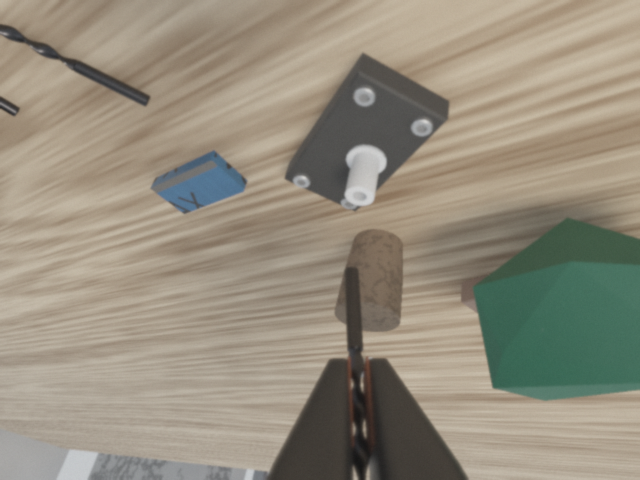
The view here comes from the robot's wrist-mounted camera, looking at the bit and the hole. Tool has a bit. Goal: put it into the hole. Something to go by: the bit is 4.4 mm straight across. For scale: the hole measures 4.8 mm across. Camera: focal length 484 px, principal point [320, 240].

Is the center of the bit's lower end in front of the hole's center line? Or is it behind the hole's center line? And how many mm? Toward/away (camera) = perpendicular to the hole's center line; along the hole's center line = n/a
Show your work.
Leading end at [351, 269], hole at [359, 196]
Gap along the axis ≈ 26.8 mm
Pushed straight in, it lands at [363, 199]
Its miss has a component of 2.2 px away from the viewer
Scale that way ≈ 1.96 px/mm
Offset = 2.2 / 1.96 = 1.1 mm
Answer: 1.1 mm behind

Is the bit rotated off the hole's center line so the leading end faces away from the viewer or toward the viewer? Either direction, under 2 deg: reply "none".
away

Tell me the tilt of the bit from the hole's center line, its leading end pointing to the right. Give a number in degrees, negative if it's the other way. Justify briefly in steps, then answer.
Leading end at [351, 269]
50 mm back along its center line: [360, 449]
If it were straight, that would be at [318, 448]
The difference has a component of 40.6 px to the right
At about 4.3 px/mm, that's 40.6 / 4.3 = 9.4 mm
Its back end leans asin(9.4 / 50) = 11° that way, so its leading end points to the left
Answer: -11

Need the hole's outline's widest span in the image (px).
15

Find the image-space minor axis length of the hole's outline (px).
9

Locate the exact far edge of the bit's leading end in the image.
[350, 272]

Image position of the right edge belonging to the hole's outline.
[366, 197]

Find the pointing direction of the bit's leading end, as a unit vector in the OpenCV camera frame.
[0.00, -0.79, 0.61]
